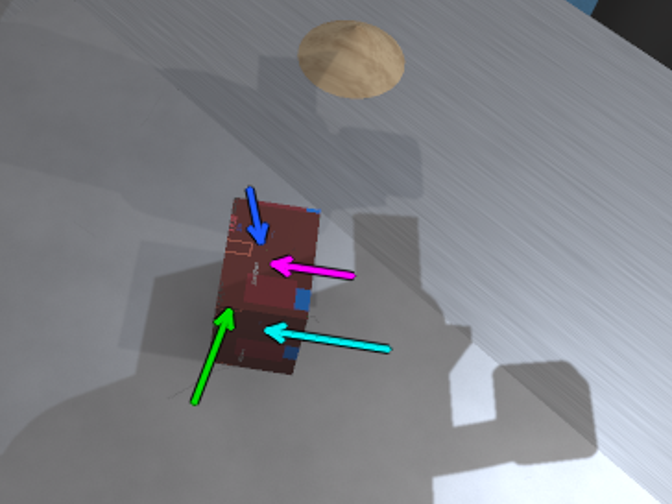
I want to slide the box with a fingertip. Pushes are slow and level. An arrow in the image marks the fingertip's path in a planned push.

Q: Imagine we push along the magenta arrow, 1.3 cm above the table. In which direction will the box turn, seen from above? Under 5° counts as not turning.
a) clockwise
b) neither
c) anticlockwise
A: c
